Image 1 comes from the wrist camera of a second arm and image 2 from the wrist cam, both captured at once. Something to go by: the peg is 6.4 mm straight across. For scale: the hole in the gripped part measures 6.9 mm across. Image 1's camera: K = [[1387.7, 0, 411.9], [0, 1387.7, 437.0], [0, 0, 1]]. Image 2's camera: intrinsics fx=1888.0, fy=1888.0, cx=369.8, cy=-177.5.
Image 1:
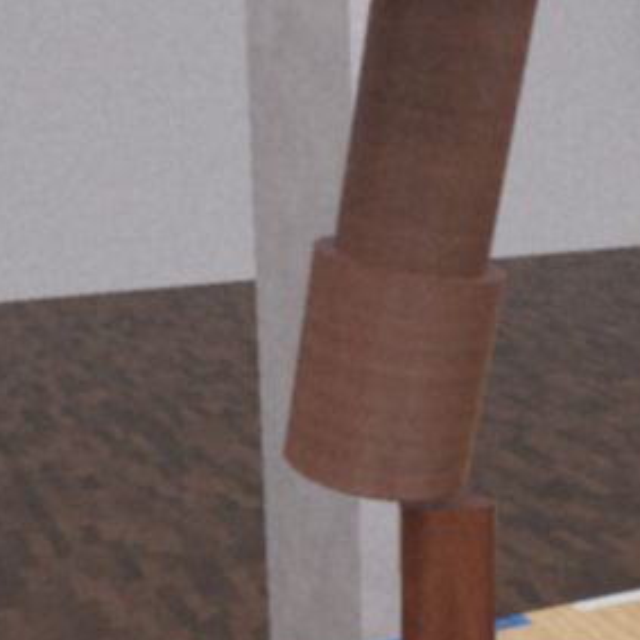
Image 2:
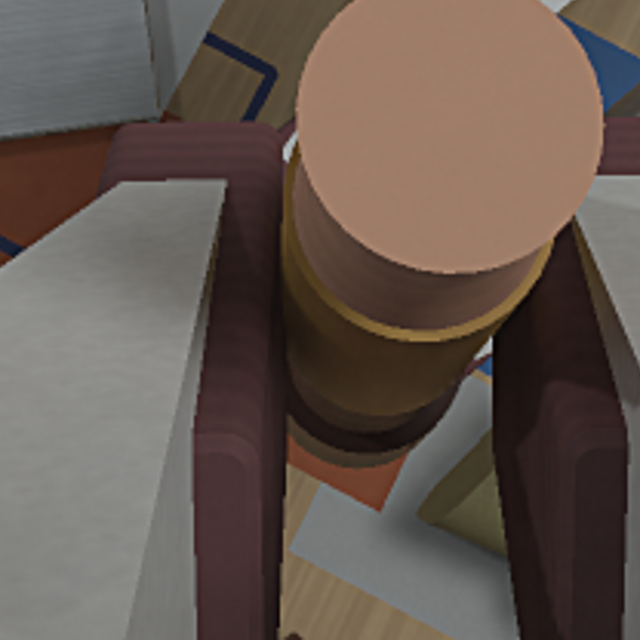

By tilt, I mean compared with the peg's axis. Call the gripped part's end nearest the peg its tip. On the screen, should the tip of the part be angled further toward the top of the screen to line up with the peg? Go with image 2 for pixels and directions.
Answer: Yes

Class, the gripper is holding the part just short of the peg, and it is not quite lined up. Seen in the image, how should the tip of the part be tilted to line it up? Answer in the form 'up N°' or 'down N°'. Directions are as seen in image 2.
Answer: up 15°

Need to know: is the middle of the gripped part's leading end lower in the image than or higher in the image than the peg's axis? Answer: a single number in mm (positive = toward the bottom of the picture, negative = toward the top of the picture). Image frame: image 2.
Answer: 4.7

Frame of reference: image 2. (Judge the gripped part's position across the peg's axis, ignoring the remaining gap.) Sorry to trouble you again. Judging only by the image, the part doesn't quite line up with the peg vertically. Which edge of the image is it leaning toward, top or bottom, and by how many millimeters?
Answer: Bottom, 4.7 mm
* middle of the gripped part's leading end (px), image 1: (374, 468)
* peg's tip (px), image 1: (447, 501)
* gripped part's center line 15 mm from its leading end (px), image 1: (412, 248)
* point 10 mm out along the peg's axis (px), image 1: (445, 350)
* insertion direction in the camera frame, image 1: [0.02, 0.99, 0.13]
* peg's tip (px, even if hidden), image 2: (332, 303)
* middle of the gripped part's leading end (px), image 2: (358, 375)
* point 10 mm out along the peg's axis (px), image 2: (331, 321)
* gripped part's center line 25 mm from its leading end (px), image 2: (375, 327)
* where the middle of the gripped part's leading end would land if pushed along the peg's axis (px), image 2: (357, 370)
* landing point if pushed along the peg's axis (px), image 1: (375, 499)

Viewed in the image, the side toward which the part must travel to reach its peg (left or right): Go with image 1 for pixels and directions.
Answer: Right

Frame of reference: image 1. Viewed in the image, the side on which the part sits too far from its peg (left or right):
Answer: Left
